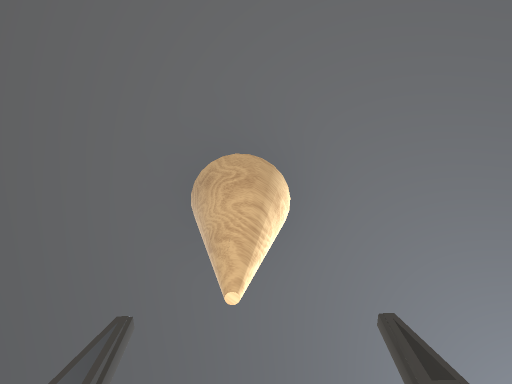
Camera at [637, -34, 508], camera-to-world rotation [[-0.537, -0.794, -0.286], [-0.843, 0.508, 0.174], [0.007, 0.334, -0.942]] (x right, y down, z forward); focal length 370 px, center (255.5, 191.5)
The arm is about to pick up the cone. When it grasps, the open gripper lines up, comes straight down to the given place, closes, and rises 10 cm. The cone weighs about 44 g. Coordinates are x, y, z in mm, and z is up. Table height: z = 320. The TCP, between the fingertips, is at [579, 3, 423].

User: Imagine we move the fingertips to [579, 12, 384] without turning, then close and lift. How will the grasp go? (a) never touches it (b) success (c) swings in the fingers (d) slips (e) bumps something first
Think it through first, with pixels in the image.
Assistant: Open fingertips: [144, 266] and [322, 264]
Their height above the table: 64 mm
Way in: clear.
The fingers overlap it by 23 mm from their tips.
Width at the pads: 17 mm
Once gripped, the pads press on it about 15° from head-on.
Weight: about 44 g
Center of mass: [239, 219], 1 mm horizontally from the middle of where it's gripped
The pads can hold that.
Answer: b

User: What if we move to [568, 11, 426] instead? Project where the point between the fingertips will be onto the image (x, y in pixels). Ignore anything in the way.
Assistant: [250, 368]

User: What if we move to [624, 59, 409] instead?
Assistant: [22, 272]

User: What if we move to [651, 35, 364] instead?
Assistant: [84, 129]

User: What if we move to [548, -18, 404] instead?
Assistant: [354, 322]

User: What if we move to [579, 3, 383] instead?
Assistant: [253, 252]

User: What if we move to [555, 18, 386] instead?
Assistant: [254, 320]
